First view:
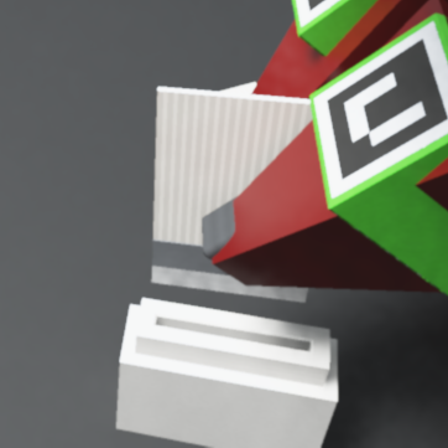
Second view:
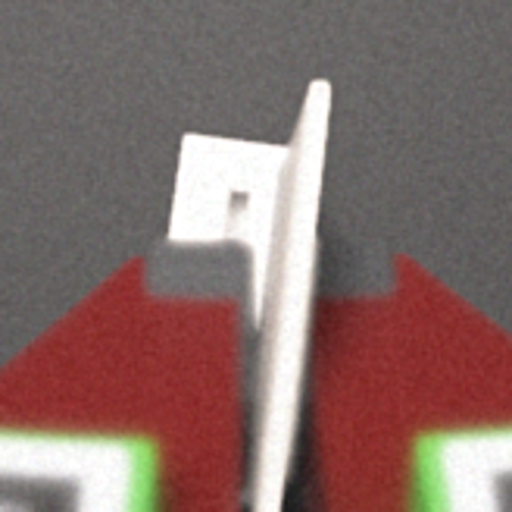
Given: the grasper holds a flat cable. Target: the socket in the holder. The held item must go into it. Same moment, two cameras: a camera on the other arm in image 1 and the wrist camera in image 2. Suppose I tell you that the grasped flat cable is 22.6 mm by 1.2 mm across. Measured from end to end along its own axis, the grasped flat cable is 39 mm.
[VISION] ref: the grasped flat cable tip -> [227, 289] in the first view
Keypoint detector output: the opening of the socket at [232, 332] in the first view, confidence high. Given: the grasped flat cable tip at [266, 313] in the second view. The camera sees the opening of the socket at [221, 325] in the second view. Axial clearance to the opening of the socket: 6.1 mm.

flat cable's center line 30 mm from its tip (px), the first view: [244, 147]
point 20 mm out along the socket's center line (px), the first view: [248, 249]
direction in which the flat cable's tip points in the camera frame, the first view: [0.10, 0.72, 0.69]
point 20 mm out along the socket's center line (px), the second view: [218, 338]
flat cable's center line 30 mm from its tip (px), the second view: [285, 313]
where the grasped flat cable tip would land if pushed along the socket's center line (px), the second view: [264, 310]
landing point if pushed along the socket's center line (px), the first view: [223, 312]
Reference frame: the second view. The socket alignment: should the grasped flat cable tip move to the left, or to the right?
left
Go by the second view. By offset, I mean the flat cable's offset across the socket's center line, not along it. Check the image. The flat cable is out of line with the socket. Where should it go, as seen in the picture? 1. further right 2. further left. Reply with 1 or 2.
2
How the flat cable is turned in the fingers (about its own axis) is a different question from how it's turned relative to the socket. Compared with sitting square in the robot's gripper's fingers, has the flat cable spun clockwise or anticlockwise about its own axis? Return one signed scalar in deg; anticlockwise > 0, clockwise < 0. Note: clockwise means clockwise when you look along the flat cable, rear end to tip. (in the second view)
-7
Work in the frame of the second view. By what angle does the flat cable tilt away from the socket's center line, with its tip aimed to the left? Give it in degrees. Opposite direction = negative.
0
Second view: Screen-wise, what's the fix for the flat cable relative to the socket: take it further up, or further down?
Take it further down on the screen.
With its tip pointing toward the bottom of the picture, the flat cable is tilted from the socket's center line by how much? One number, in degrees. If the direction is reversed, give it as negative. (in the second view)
2
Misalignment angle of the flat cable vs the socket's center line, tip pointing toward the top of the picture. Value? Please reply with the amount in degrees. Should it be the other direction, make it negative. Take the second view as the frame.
-2
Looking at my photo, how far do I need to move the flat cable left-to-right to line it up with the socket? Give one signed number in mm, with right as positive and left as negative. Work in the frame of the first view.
+1.9 mm
